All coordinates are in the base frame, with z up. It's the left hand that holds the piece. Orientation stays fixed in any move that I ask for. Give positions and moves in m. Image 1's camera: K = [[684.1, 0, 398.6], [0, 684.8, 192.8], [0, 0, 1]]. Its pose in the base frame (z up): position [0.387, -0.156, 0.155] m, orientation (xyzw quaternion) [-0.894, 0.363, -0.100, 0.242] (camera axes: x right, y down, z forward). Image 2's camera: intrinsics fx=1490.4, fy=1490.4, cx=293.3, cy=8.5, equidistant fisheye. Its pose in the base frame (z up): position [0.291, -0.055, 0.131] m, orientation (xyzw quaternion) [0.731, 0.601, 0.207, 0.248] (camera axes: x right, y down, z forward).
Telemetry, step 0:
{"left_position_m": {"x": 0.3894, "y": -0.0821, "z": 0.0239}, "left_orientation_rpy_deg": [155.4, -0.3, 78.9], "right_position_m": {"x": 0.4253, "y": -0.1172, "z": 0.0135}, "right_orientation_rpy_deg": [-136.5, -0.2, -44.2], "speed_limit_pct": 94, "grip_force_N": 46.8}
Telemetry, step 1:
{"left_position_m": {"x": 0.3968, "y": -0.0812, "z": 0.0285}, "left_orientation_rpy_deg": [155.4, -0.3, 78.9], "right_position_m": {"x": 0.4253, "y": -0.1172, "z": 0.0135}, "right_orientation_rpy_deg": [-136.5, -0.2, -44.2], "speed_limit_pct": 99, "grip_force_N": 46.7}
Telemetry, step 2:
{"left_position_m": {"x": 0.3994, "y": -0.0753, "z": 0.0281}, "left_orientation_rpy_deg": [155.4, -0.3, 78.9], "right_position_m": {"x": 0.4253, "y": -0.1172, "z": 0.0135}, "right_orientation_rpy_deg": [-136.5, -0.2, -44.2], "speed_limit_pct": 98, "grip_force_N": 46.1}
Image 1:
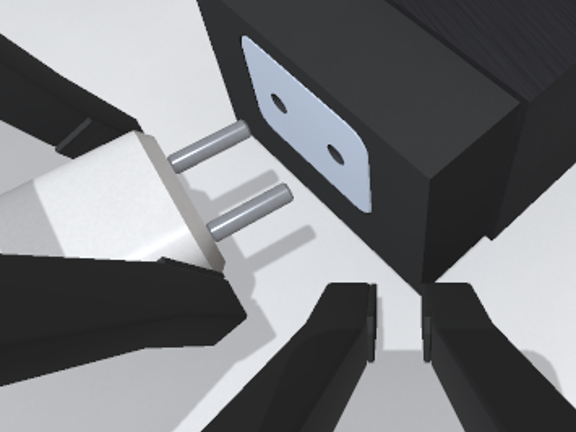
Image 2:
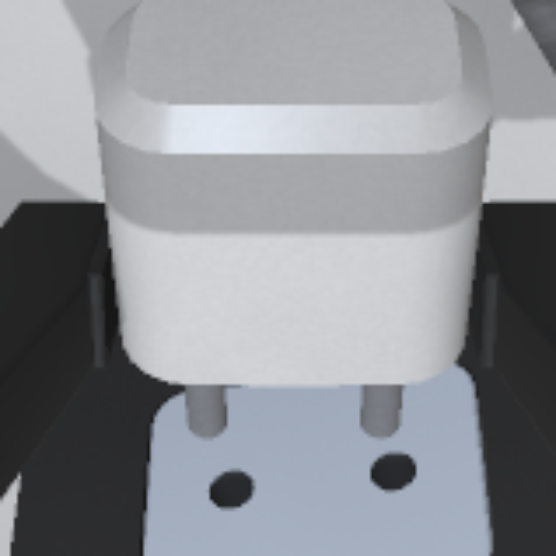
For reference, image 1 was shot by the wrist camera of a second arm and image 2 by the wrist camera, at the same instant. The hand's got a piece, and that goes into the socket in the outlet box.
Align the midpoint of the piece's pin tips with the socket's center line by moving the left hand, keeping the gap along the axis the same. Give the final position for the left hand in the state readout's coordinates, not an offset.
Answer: {"x": 0.3994, "y": -0.0753, "z": 0.0283}
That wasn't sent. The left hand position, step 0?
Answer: {"x": 0.3894, "y": -0.0821, "z": 0.0239}
